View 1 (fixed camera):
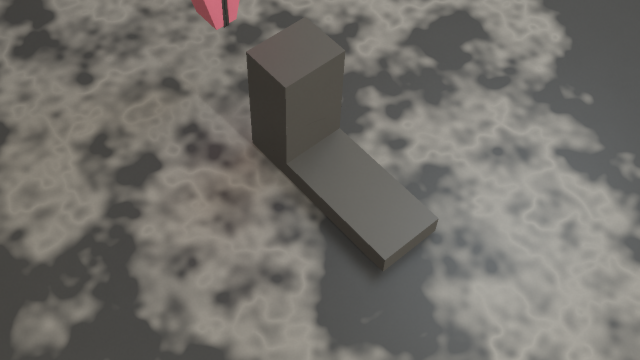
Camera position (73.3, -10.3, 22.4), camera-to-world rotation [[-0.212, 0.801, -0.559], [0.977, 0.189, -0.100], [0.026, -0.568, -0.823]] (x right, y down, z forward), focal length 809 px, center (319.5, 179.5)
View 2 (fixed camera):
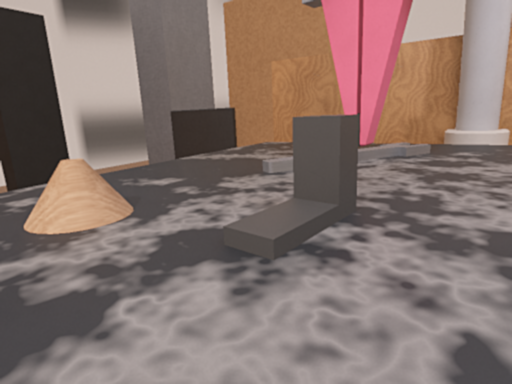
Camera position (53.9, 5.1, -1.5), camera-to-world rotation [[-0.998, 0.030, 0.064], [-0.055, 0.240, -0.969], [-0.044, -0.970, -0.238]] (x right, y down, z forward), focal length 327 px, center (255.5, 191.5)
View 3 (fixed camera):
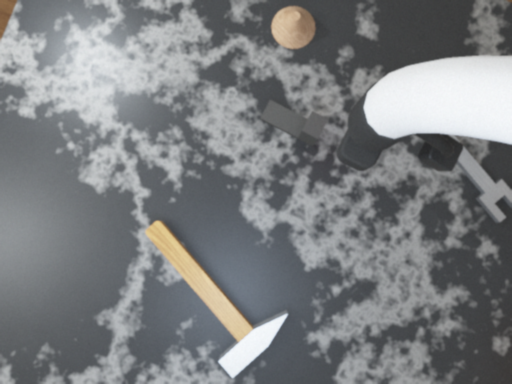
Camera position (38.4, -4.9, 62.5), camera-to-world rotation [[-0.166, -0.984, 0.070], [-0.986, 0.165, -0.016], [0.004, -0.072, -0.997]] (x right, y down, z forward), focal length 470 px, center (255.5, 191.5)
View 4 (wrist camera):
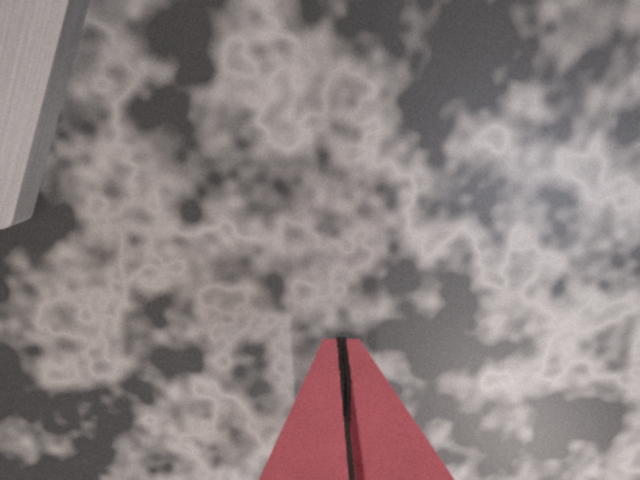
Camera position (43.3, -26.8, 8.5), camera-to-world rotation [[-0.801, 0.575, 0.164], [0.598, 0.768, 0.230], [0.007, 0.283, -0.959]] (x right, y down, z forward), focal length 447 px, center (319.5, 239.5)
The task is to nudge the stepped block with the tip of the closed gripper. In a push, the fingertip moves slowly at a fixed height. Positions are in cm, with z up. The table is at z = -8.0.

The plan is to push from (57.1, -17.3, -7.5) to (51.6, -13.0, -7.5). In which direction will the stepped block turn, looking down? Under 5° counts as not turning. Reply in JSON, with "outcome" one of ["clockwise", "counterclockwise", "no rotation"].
{"outcome": "counterclockwise"}
